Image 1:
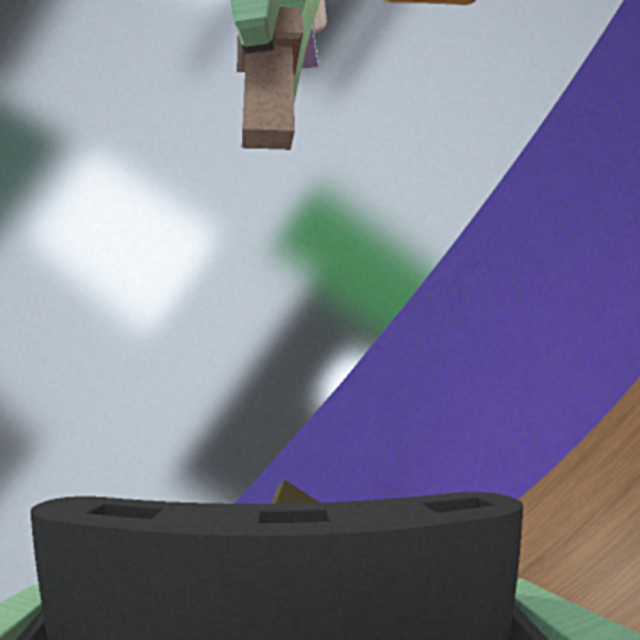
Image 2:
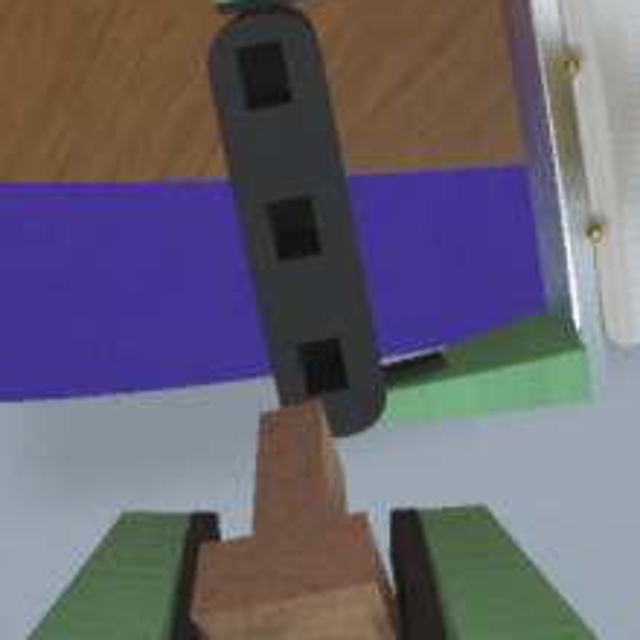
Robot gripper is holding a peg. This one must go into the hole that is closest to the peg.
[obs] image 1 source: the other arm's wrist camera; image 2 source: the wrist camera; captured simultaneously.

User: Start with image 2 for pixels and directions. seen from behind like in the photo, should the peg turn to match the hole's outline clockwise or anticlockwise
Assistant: clockwise

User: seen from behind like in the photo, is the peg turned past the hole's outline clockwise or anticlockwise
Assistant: anticlockwise

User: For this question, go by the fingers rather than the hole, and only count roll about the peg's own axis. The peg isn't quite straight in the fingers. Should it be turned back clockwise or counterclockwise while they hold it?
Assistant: It should be turned back clockwise, 15 degrees.

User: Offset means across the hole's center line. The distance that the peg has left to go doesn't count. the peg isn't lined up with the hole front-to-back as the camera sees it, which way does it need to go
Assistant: forward, toward the camera

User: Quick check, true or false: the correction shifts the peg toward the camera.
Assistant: True

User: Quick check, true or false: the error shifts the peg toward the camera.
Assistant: False
